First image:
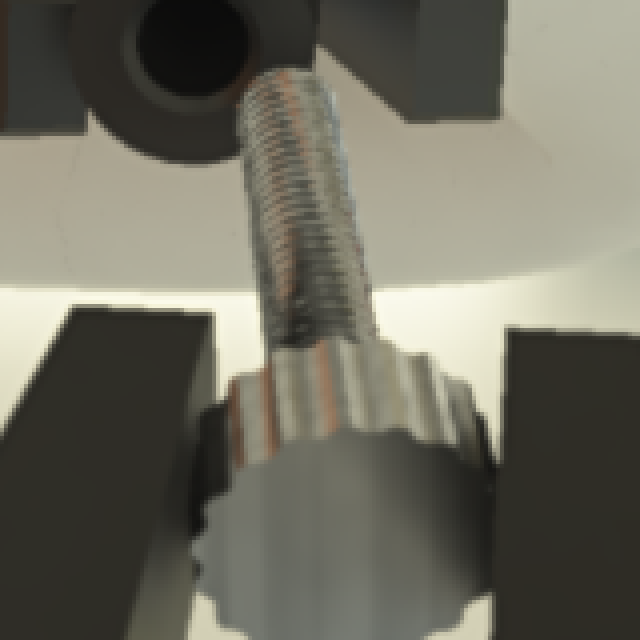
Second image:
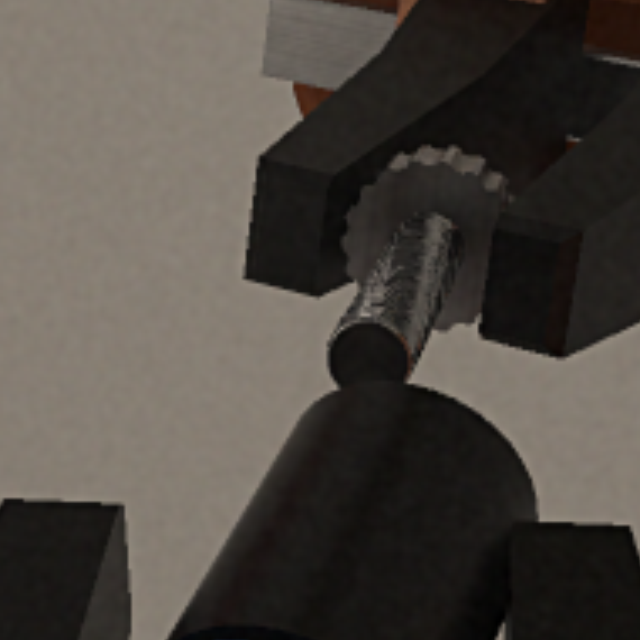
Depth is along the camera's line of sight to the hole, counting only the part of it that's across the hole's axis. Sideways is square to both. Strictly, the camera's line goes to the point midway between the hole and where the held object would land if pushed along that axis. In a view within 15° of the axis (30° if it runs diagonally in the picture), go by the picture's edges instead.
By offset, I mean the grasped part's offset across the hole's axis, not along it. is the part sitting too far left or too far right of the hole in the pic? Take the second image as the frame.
too far left

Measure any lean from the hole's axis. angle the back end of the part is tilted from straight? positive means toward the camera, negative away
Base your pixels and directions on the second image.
-18°
